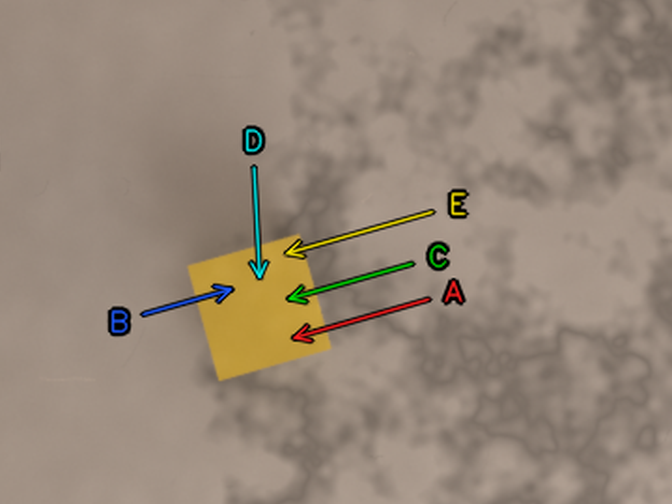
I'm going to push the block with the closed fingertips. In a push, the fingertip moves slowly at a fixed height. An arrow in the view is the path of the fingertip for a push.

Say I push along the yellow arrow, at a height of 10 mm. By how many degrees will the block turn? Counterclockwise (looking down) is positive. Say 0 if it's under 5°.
6
